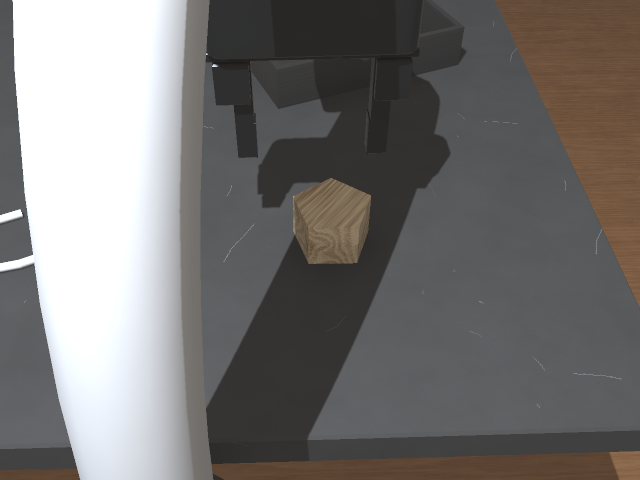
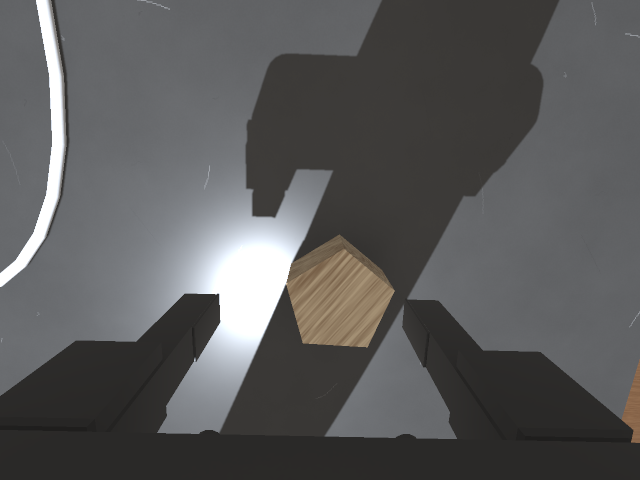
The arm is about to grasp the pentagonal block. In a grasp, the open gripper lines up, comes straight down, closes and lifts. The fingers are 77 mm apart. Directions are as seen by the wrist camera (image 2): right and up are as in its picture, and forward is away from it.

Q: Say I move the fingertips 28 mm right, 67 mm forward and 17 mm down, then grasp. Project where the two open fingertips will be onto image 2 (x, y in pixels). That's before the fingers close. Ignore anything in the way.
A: [297, 314] and [422, 317]

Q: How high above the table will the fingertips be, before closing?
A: 16 mm

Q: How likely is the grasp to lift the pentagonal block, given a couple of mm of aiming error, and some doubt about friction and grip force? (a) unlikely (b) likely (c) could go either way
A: c
